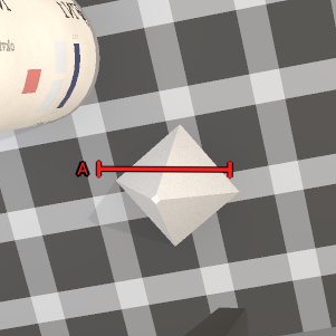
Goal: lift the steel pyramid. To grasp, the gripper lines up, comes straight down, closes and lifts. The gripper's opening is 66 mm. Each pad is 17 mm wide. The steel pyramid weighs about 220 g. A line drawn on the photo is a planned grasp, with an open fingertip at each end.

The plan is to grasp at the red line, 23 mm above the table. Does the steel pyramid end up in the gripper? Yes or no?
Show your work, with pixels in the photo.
Open fingertips: (98, 168) and (230, 169)
Way in: clear.
The fingers overlap it by 10 mm from their tips.
They meet a corner or a slope.
That's too steep for friction to hold.
Answer: No
